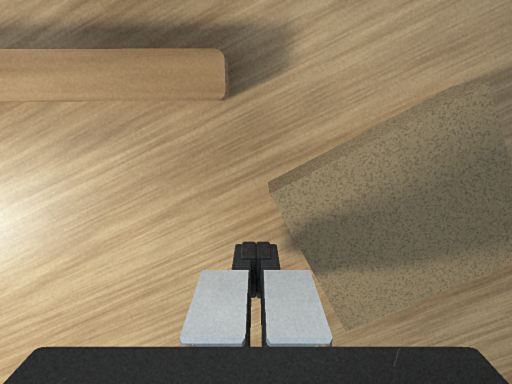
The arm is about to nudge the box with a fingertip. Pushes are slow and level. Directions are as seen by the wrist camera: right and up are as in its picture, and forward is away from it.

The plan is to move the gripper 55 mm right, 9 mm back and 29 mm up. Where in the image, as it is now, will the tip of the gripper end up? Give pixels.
(374, 204)

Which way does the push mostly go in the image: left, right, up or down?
right

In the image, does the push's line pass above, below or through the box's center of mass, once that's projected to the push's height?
Above it

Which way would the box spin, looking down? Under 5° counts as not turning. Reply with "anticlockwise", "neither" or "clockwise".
clockwise
